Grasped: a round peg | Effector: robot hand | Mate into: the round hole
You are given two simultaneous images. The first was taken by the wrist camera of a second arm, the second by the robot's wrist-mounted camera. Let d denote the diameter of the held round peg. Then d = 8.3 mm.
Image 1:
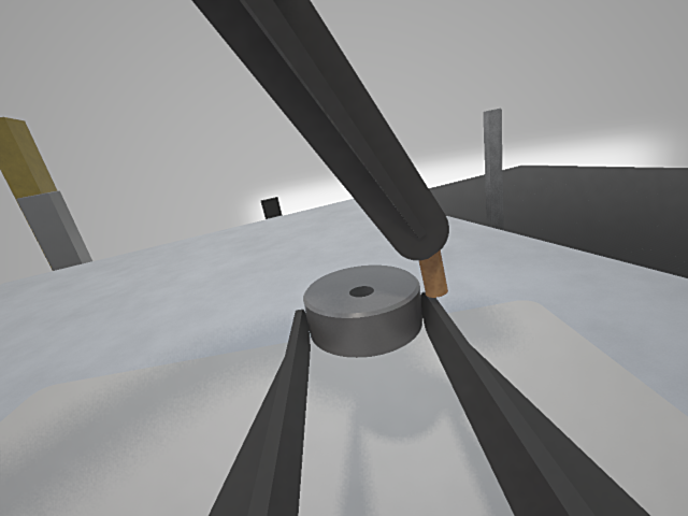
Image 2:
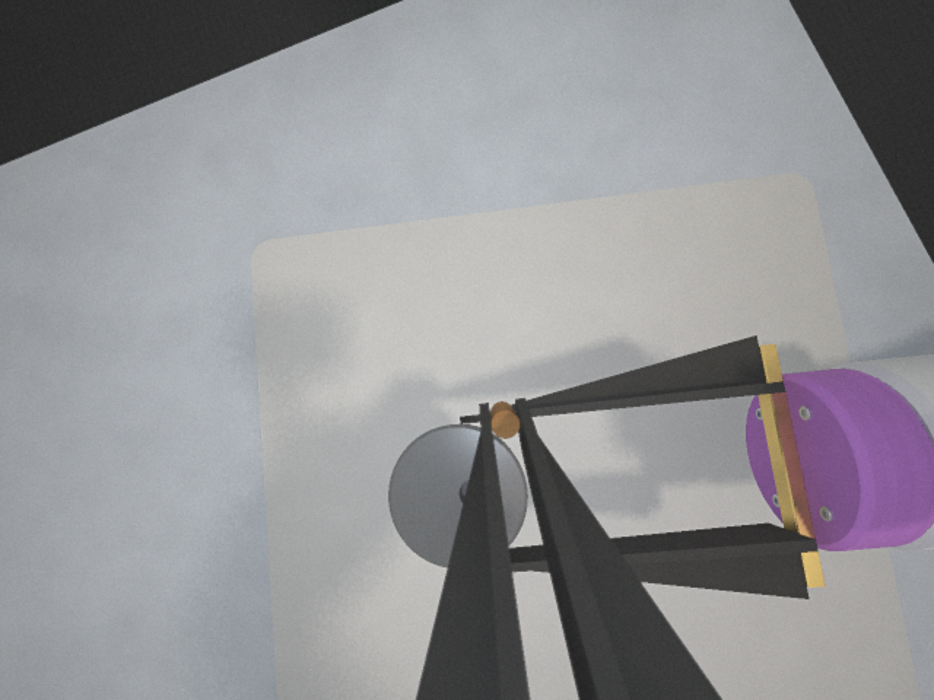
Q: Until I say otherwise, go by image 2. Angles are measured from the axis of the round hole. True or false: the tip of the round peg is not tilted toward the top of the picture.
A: False
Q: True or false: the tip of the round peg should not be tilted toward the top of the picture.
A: True
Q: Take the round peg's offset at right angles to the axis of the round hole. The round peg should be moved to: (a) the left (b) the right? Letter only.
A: a
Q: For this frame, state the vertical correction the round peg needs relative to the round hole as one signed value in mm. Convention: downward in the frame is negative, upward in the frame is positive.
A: -28.5 mm
